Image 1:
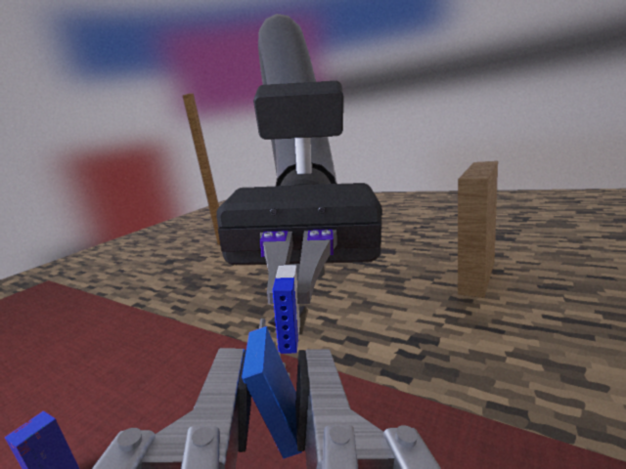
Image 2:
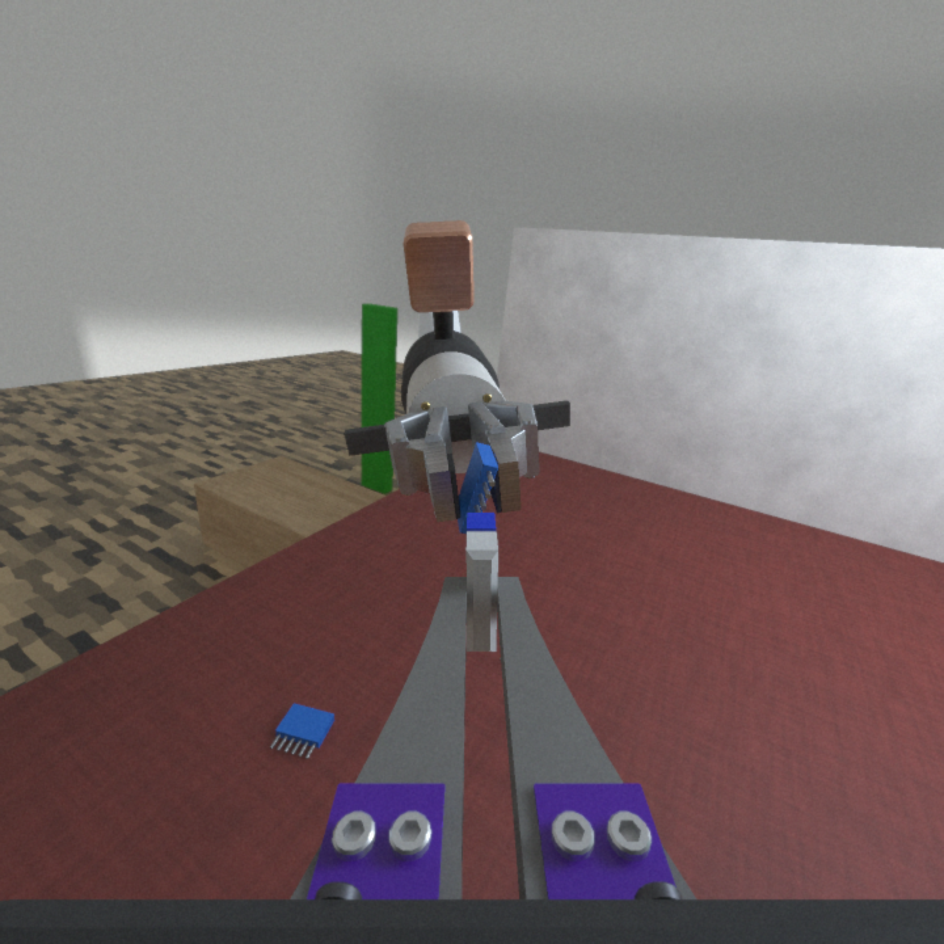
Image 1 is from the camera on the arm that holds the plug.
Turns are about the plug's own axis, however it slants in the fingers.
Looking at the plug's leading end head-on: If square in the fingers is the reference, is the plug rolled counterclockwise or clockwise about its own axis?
Clockwise
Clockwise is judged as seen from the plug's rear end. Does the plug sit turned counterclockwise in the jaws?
Yes
